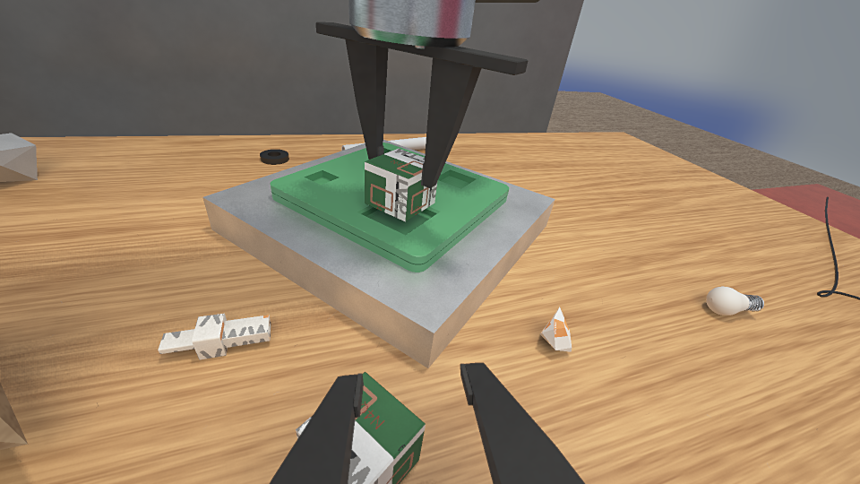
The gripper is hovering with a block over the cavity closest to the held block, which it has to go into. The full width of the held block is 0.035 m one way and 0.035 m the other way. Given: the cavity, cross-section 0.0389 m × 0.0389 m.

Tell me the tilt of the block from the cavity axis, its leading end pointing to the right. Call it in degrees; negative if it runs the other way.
0
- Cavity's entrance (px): (399, 211)
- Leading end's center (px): (400, 204)
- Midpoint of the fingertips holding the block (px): (401, 175)
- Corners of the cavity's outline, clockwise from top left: (360, 212), (395, 193), (437, 211), (405, 233)
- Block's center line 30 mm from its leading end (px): (402, 163)
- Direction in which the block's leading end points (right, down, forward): [-0.10, 0.82, 0.56]
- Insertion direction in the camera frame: [-0.10, 0.82, 0.56]
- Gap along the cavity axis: 6.3 mm
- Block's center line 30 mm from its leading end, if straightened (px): (402, 163)
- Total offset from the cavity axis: 0.0 mm
